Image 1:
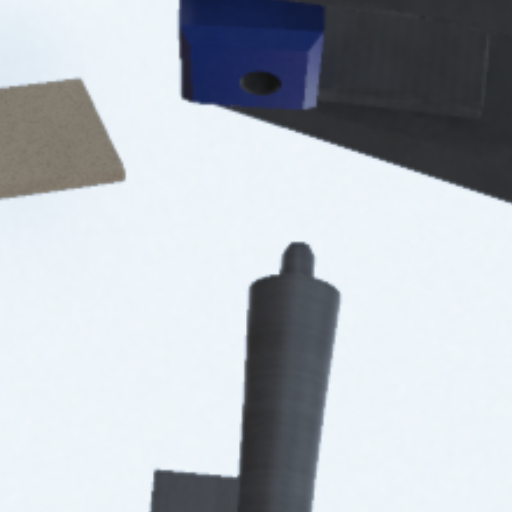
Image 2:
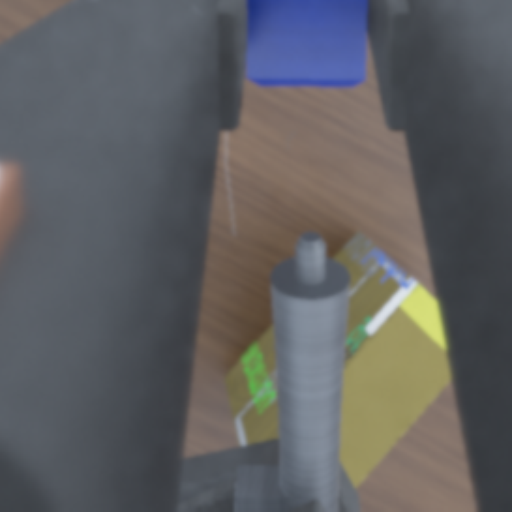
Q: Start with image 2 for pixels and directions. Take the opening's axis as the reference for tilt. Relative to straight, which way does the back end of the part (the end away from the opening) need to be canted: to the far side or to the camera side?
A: Camera side
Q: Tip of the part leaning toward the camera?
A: Yes
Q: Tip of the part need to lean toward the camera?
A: No
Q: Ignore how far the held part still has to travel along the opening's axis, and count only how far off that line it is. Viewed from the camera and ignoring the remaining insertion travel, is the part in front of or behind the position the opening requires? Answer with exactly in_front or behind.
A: in_front
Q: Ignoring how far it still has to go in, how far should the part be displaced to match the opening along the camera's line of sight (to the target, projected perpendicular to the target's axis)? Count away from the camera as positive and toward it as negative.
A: +6.0 mm
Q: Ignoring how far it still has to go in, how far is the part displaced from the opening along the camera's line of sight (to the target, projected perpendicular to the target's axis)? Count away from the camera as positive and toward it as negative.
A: -6.0 mm
